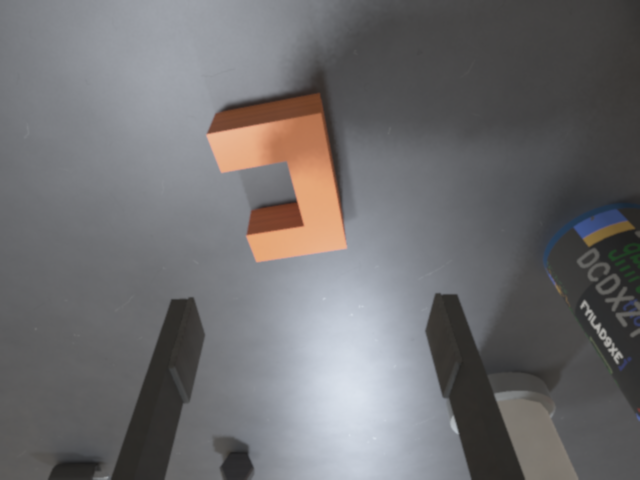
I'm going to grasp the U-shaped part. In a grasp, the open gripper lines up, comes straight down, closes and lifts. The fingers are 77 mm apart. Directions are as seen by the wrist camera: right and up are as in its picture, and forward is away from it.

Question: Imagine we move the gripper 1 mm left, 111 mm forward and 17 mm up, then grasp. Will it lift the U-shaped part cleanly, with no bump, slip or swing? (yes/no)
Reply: no

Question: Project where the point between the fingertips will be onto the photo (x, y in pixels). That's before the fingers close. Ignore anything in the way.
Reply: (315, 252)

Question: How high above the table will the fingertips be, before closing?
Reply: 4 mm
